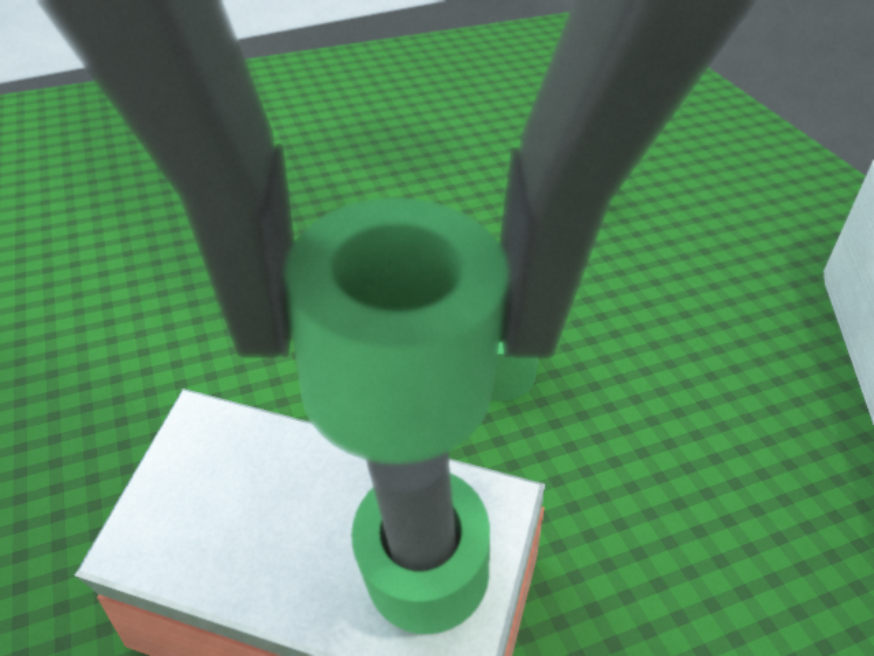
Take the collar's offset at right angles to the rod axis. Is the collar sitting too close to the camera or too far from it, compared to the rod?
Too far
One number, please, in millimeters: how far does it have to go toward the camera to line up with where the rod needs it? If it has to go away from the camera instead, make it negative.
+1.4 mm
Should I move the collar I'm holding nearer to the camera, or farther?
I should move it nearer.
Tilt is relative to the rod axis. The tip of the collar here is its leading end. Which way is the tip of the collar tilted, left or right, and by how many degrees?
Left, 6 degrees
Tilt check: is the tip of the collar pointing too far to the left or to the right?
left
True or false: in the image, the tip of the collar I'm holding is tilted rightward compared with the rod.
False
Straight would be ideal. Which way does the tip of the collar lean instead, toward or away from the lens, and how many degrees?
Toward the lens, 7°
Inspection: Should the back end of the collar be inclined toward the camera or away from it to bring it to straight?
The back end should be inclined 7° toward the camera.
